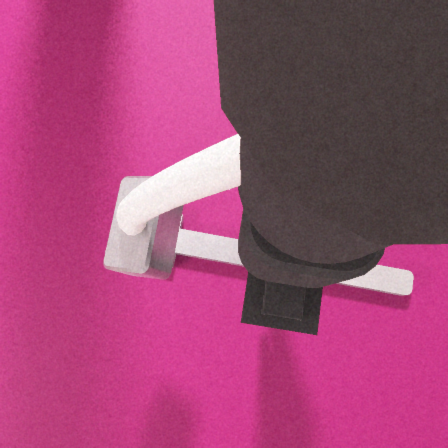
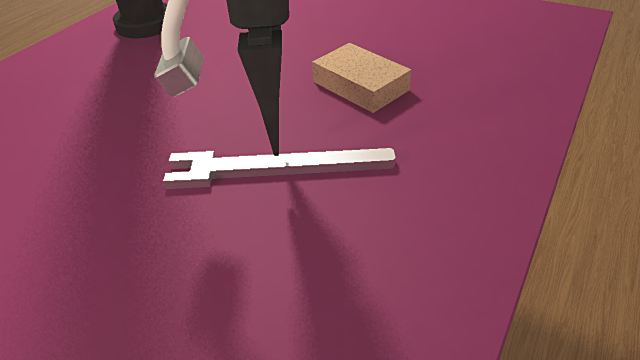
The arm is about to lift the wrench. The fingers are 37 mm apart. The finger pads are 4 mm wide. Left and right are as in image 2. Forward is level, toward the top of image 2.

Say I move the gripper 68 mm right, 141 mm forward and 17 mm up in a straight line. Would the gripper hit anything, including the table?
No
